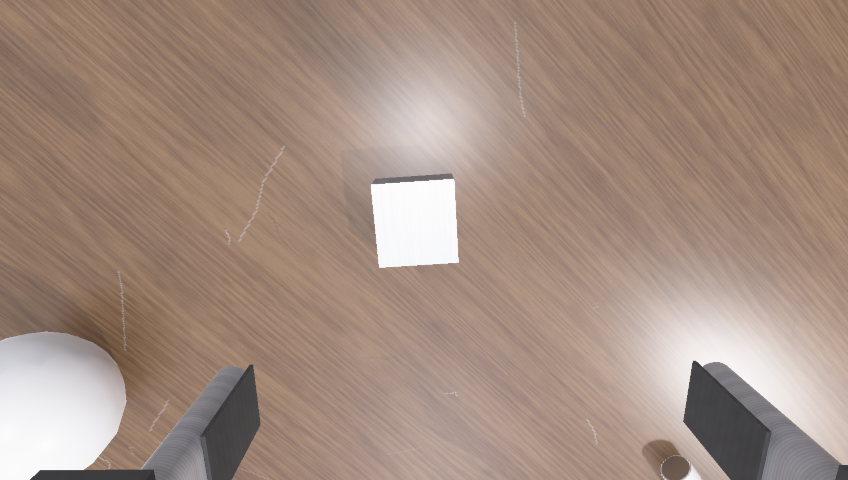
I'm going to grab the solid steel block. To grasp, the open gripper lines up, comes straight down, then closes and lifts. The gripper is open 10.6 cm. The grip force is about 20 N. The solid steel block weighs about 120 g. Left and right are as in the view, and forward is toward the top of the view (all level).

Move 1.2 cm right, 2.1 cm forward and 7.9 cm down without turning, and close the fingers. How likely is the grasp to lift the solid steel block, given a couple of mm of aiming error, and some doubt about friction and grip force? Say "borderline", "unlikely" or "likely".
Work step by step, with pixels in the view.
Open fingertips: (351, 231) and (619, 228)
Their height above the table: 1.0 cm
Way in: clear.
The fingers overlap it by 0.5 cm from their tips.
Width at the pads: 3.1 cm
Once gripped, the pads press on it head-on.
Weight: about 120 g
Center of mass: (416, 219), 0.4 cm horizontally from the middle of where it's gripped
The pads can hold that.
Answer: likely

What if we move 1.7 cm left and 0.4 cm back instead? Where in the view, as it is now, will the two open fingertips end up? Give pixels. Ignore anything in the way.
(192, 410) and (617, 407)

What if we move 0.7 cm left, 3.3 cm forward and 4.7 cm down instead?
(276, 221) and (605, 217)

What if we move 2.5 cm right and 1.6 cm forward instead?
(356, 337) and (804, 333)

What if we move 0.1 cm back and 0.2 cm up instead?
(254, 401) and (690, 398)

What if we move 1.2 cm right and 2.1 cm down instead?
(324, 352) and (690, 349)
